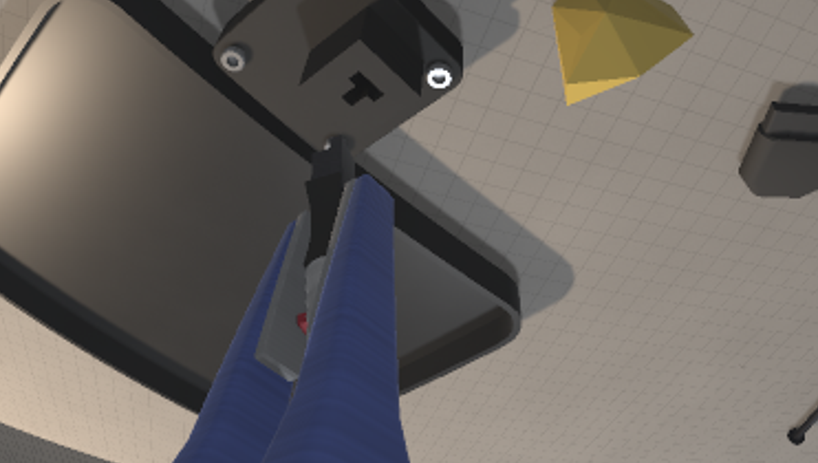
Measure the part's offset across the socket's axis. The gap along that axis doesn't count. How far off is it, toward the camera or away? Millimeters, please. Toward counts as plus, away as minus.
+1.4 mm

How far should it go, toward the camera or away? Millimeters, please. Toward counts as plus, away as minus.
-1.4 mm

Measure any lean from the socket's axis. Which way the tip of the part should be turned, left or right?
It should be turned to the right.

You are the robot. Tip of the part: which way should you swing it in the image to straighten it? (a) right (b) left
a

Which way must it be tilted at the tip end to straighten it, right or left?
right

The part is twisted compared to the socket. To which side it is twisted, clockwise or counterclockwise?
Clockwise

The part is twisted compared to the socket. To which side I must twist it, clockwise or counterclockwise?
Counterclockwise

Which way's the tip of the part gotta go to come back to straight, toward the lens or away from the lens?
Toward

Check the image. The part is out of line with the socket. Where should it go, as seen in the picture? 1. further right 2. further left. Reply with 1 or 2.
1

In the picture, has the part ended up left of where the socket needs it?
Yes
